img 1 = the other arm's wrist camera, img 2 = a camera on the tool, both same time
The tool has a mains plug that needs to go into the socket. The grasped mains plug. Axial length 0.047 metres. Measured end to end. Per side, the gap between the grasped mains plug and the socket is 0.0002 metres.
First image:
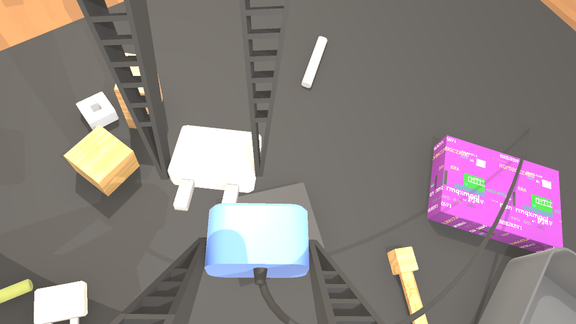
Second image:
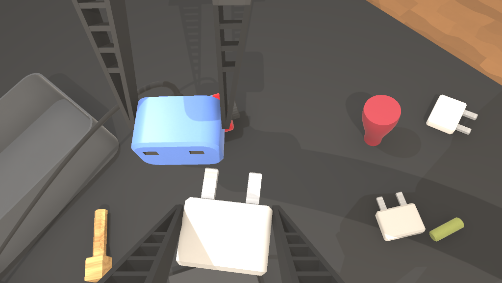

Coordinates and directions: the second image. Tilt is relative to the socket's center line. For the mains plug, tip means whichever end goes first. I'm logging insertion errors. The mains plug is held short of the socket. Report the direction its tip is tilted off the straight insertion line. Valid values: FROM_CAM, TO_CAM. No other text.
TO_CAM
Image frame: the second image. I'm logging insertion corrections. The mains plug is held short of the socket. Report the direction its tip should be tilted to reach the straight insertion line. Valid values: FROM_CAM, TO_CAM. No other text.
FROM_CAM
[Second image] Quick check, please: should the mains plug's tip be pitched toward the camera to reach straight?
No
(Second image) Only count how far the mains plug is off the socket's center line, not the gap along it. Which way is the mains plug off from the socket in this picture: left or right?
right
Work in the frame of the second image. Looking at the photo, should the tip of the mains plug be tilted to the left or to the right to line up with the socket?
To the left.
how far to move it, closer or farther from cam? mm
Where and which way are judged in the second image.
closer, 9 mm
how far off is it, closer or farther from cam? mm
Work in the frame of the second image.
farther, 9 mm
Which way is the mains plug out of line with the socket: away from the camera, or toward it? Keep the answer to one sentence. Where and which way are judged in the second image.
It is out of line away from the camera.
